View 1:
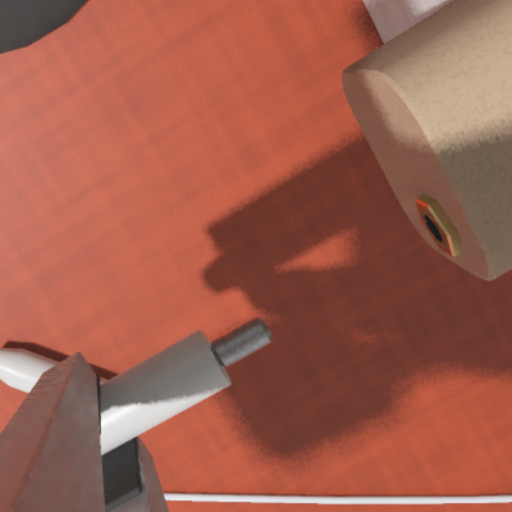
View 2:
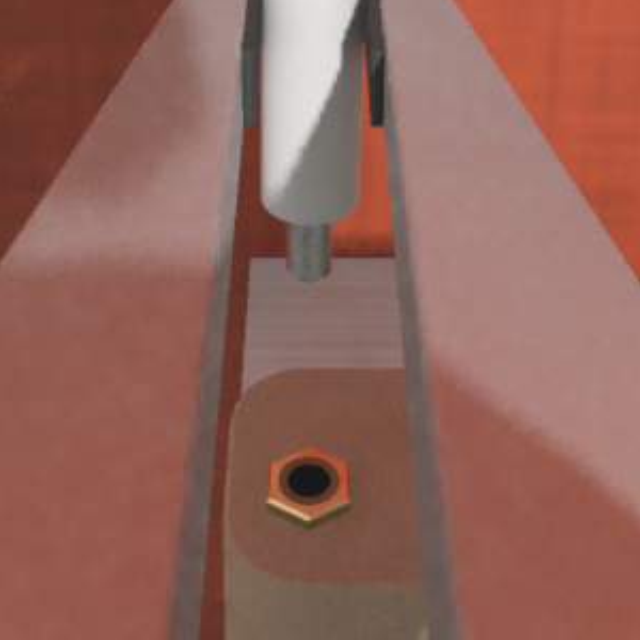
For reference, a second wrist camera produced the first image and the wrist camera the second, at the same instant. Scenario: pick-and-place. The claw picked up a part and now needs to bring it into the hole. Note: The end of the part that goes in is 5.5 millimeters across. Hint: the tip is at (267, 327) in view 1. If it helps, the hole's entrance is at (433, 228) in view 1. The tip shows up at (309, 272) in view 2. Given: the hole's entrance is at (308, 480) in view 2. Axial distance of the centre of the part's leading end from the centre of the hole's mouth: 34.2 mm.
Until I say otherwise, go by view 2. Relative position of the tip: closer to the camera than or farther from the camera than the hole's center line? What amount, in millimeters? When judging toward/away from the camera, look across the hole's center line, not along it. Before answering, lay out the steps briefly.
View 2: tip at (309, 272), hole at (308, 480)
View 1: tip at (267, 327), hole at (433, 228)
Let g be the gap along the axis, d the offset away from view 2's camera, and s the offset to the right in view 2
s ≈ -0.1 mm
In view 2 it looks 23.2 mm out along the axis: 0.71 g + 0.7 d = 23.2
In view 1 it looks 33.1 mm out along the axis: 0.98 g + 0.19 d - 0.08 s = 33.1
Solving: g = 34.0 mm, d = -1.4 mm
=> Closer, 1.4 mm
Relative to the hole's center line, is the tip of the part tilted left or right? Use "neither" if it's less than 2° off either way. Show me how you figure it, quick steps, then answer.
Tip at (309, 272)
30 mm back along its center line: (312, 56)
If it were straight, that would be at (309, 57)
The difference has a component of 2.6 px right
At about 8.53 px/mm, that's 2.6 / 8.53 = 0.3 mm
Its tail end leans asin(0.3 / 30) = 1° that way, so its tip points left
=> neither
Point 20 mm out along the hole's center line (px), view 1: (333, 285)
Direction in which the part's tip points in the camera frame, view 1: [0.85, -0.50, -0.18]
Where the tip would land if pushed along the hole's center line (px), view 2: (308, 490)
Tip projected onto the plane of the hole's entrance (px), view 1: (437, 230)
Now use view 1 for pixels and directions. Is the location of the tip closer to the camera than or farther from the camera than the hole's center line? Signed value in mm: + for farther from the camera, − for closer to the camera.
-1.5
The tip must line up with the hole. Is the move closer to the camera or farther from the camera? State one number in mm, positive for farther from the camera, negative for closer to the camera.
1.5
